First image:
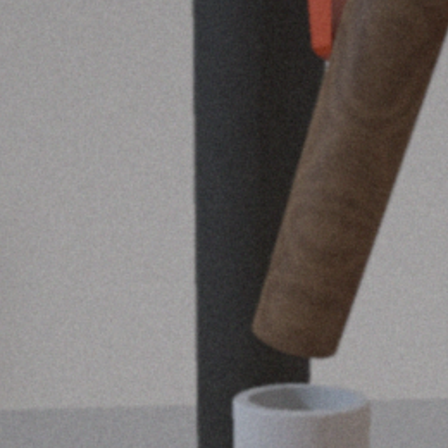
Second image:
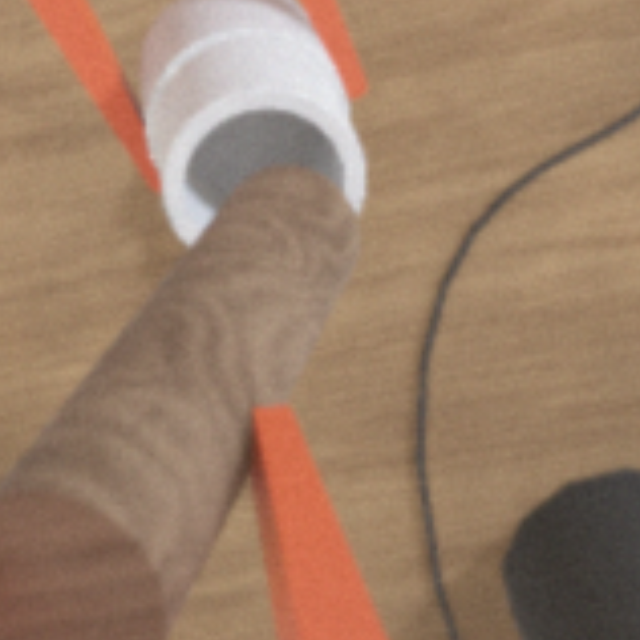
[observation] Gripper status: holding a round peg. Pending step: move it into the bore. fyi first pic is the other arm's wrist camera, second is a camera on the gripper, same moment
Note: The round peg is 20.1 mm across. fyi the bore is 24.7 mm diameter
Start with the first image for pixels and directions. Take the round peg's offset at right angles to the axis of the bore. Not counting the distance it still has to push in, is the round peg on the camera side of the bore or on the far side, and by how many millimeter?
On the far side, 2.3 mm.
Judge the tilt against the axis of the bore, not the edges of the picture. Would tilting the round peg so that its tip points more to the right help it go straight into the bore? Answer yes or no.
yes
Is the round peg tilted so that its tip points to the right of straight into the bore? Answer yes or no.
no
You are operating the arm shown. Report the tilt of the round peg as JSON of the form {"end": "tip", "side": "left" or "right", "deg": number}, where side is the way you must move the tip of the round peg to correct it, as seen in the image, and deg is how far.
{"end": "tip", "side": "right", "deg": 16.5}
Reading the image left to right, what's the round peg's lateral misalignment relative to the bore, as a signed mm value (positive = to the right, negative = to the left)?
-1.6 mm
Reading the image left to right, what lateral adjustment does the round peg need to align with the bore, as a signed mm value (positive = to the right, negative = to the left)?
+1.6 mm
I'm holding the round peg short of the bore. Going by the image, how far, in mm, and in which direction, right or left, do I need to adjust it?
1.6 mm, right
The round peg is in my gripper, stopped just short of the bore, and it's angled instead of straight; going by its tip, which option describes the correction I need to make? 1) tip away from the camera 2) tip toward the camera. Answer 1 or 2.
2
